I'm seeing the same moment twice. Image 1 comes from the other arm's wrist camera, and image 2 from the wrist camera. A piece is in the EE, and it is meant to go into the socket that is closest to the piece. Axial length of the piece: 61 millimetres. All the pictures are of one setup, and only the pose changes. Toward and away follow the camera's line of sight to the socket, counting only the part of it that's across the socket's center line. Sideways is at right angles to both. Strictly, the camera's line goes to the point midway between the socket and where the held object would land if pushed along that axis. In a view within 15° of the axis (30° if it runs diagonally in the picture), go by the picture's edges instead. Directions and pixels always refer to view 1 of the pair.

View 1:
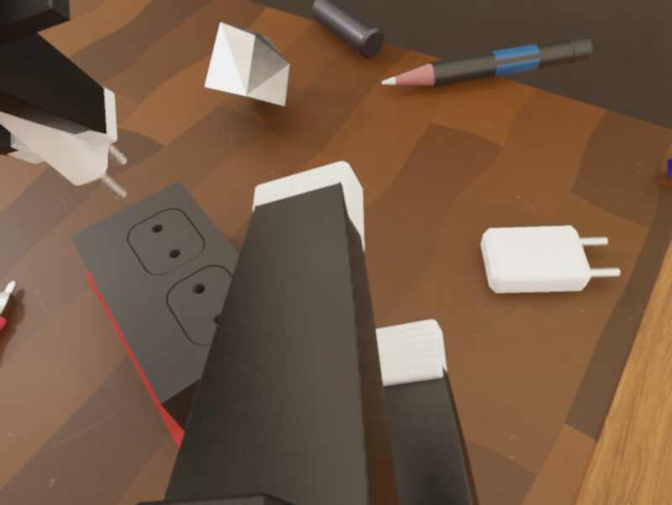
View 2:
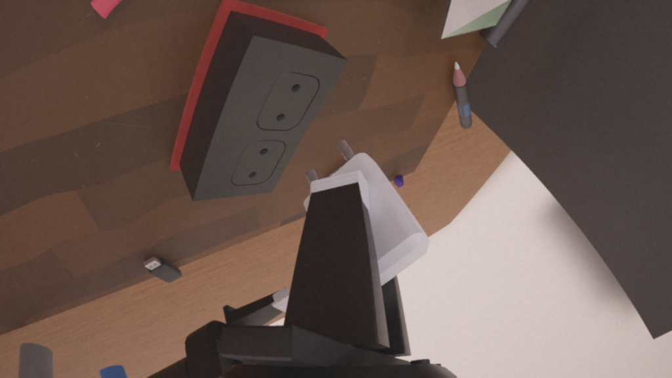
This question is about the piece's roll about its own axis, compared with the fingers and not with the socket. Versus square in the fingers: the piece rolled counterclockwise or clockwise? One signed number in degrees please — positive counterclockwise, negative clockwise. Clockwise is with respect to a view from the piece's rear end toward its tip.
14

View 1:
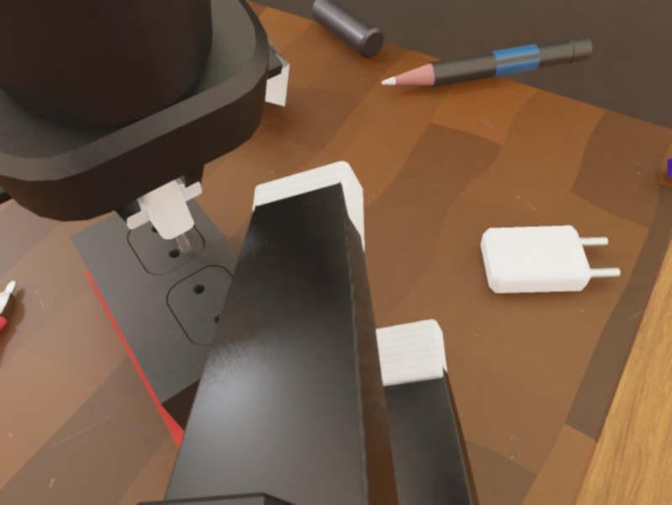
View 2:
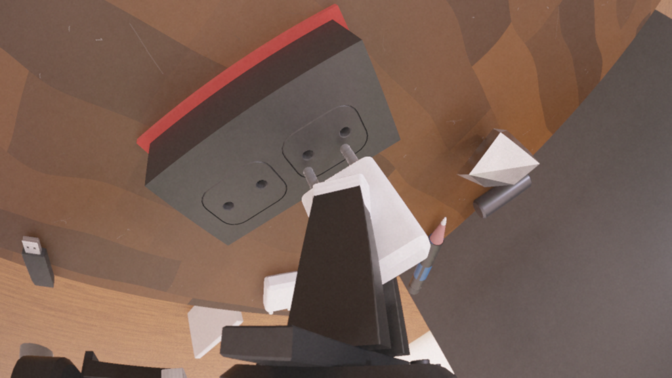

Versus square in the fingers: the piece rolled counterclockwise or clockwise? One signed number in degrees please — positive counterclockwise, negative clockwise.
0

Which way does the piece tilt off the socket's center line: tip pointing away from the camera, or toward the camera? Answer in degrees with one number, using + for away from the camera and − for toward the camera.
0

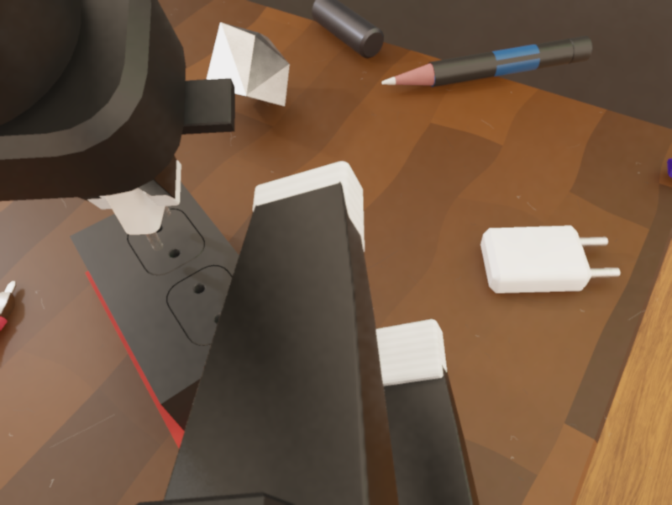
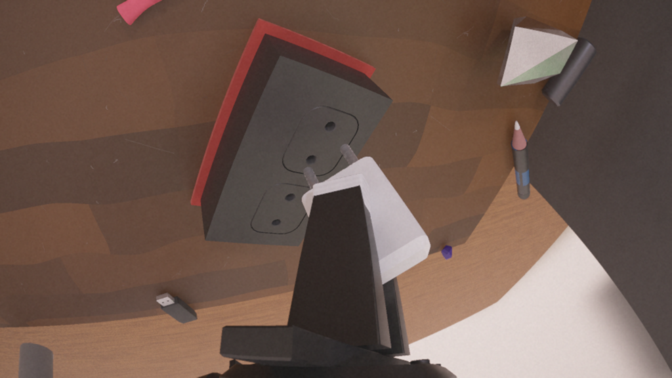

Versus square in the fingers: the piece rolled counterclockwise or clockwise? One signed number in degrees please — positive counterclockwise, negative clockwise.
0

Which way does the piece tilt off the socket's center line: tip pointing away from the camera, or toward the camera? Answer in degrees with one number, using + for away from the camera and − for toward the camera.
0

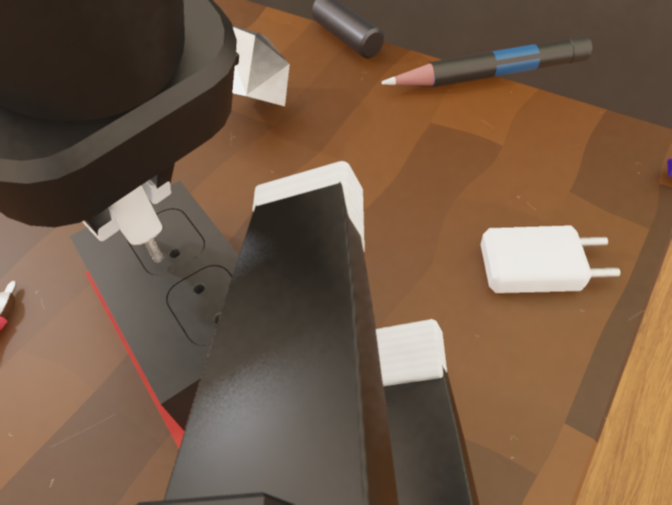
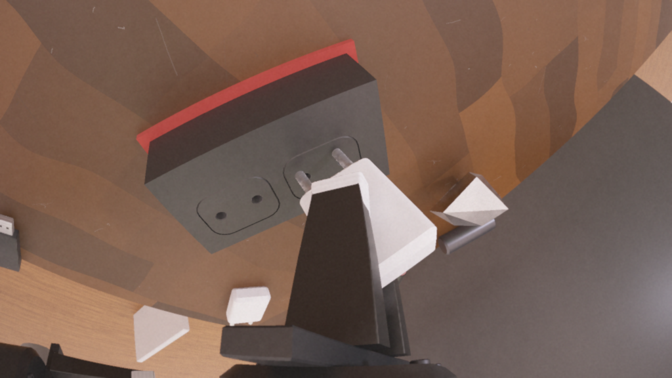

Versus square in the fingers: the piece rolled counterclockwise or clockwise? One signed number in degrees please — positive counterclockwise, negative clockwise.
-9

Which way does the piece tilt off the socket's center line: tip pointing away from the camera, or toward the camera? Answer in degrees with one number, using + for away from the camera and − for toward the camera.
-9

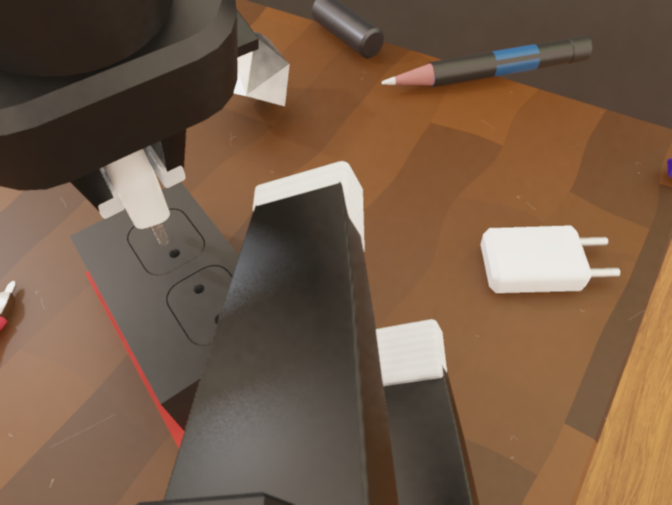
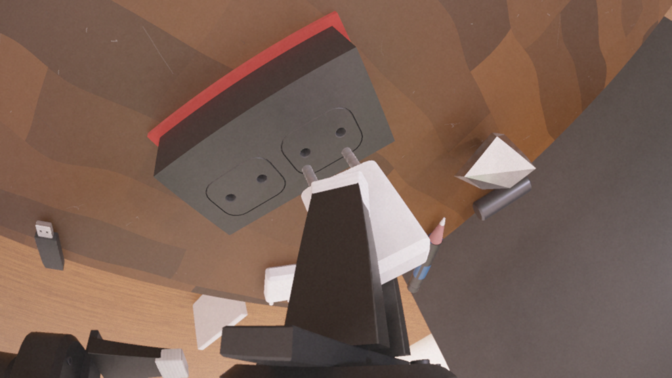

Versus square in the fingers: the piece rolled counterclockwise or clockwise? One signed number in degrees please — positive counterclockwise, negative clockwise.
-11

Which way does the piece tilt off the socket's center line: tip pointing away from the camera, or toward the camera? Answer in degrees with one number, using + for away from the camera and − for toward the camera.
-3
